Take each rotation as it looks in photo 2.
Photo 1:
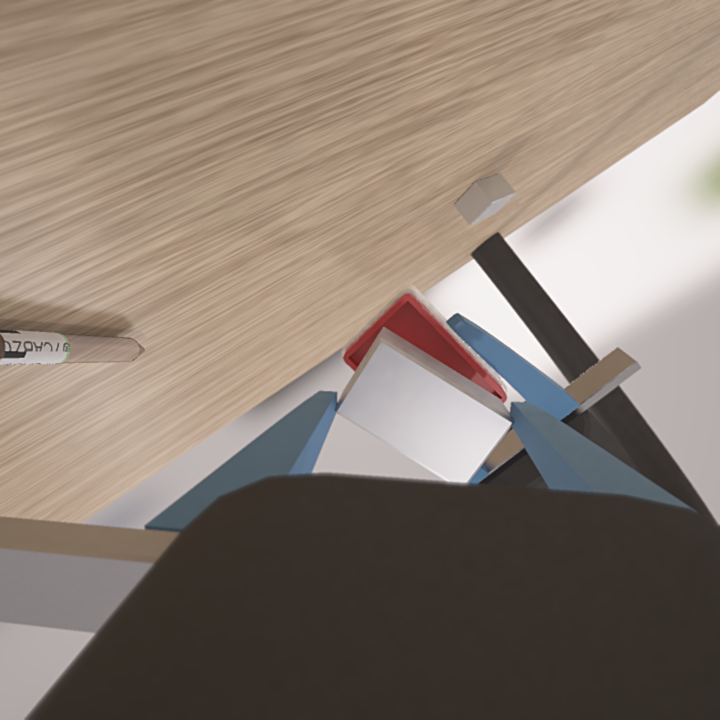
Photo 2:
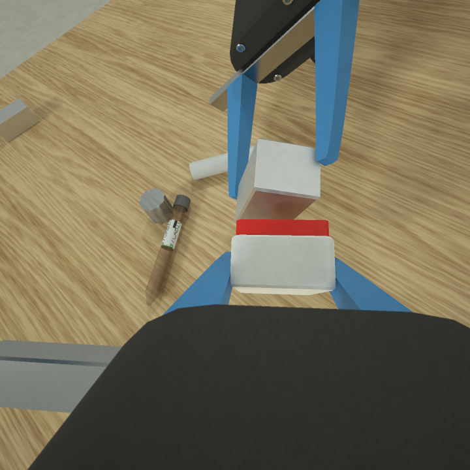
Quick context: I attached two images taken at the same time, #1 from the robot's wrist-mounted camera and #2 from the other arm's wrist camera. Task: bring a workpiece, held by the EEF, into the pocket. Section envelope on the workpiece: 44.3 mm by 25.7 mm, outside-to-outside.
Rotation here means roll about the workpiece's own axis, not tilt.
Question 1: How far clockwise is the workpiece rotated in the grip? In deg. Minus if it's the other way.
-30

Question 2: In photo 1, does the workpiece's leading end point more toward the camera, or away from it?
Away

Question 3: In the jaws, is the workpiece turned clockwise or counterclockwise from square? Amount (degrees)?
Counterclockwise, 30°

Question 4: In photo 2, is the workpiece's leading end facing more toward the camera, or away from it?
Toward
